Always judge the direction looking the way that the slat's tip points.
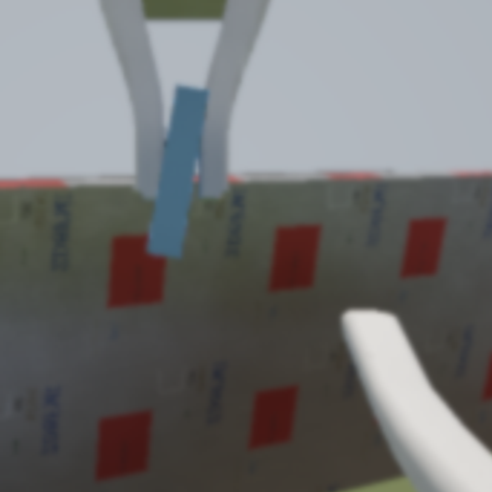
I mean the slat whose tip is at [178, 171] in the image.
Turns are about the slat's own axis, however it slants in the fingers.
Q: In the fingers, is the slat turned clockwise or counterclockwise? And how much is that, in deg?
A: Counterclockwise, 9 degrees
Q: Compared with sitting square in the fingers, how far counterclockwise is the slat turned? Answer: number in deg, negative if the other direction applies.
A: 9
